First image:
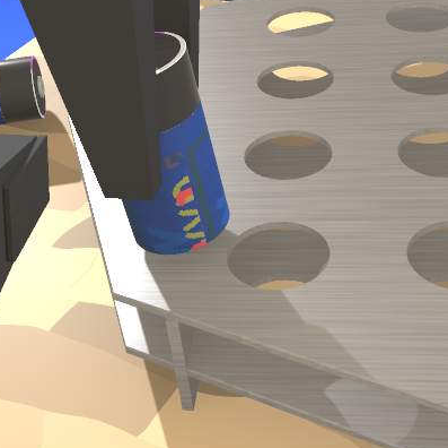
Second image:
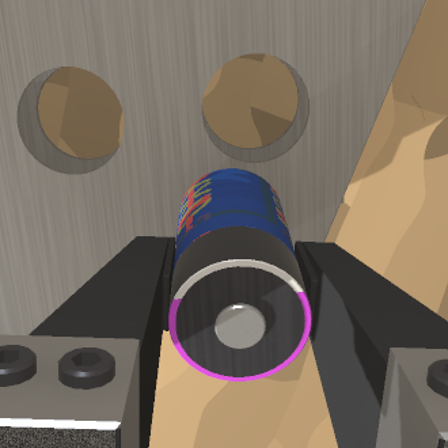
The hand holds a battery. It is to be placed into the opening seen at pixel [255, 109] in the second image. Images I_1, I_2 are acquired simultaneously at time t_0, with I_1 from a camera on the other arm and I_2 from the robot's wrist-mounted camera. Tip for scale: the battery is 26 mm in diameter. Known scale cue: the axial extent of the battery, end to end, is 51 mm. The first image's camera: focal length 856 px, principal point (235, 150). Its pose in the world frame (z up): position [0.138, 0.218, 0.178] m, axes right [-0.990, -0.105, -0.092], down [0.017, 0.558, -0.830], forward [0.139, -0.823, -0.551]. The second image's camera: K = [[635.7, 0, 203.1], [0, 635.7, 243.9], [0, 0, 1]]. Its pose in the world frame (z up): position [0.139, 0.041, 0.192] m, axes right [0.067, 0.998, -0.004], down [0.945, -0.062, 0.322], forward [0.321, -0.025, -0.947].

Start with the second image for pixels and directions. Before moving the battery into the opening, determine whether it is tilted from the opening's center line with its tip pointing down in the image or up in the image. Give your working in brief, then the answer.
Tip at (230, 217)
50 mm back along its center line: (240, 324)
If it were straight, that would be at (240, 296)
The difference has a component of 28.5 px down in the image
At about 5.11 px/mm, that's 28.5 / 5.11 = 5.6 mm
Its tail end leans asin(5.6 / 50) = 6° that way, so its tip points up in the image
Answer: Up
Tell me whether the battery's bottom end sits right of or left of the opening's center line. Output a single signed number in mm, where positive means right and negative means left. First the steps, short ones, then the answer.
Tip at (230, 217), opening at (255, 109)
Gap along the axis ≈ 4.0 mm
Pushed straight in, it lands at (230, 212)
Its miss has a component of 23.5 px left
Scale that way ≈ 3.98 px/mm
Offset = 23.5 / 3.98 = 5.9 mm
Answer: -5.9
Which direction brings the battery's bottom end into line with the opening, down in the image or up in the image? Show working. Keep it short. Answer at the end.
Tip at (230, 217), opening at (255, 109)
Gap along the axis ≈ 4.0 mm
Pushed straight in, it lands at (230, 212)
Its miss has a component of 103.1 px down in the image
Scale that way ≈ 3.94 px/mm
Offset = 103.1 / 3.94 = 26.2 mm
Answer: Up
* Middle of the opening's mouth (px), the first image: (278, 254)
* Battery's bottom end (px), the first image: (181, 223)
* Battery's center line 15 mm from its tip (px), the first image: (168, 177)
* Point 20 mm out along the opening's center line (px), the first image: (272, 191)
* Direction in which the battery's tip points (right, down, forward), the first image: [0.20, 0.83, 0.53]
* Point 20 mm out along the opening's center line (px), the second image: (262, 120)
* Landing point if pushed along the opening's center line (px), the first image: (183, 235)
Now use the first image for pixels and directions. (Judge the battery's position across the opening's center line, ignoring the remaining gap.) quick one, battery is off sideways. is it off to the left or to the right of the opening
to the left
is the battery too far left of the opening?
yes
